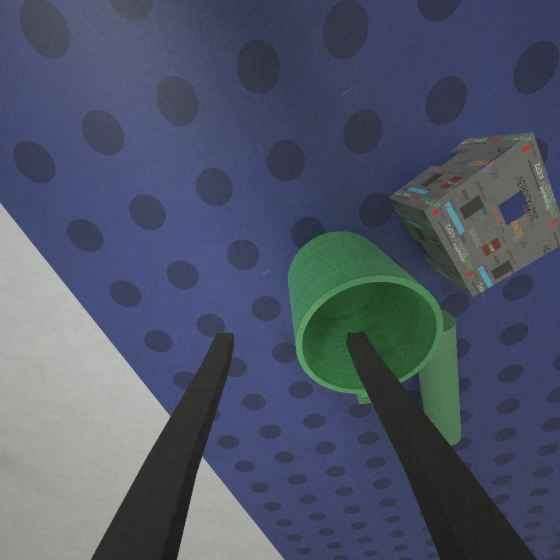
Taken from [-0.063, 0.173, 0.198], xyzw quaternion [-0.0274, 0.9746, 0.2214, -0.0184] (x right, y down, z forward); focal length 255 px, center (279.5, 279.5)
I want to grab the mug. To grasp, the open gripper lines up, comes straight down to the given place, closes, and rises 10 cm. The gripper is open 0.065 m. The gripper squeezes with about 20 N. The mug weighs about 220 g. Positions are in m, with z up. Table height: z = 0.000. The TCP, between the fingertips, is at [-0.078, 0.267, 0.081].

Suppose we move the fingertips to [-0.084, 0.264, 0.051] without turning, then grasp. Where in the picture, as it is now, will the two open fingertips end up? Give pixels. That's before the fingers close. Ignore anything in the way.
[248, 307] and [344, 307]

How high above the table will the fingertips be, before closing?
0.051 m

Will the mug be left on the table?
No.

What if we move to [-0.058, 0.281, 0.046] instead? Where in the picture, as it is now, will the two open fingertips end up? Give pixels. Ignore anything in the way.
[213, 323] and [303, 323]

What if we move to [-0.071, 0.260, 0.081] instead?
[220, 329] and [335, 328]

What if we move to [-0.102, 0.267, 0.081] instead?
[275, 340] and [387, 340]

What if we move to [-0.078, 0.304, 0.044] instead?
[241, 347] and [326, 346]

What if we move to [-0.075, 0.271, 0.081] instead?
[228, 345] and [340, 344]

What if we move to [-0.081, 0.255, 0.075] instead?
[239, 316] and [352, 316]

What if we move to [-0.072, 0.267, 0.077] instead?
[223, 334] and [334, 334]
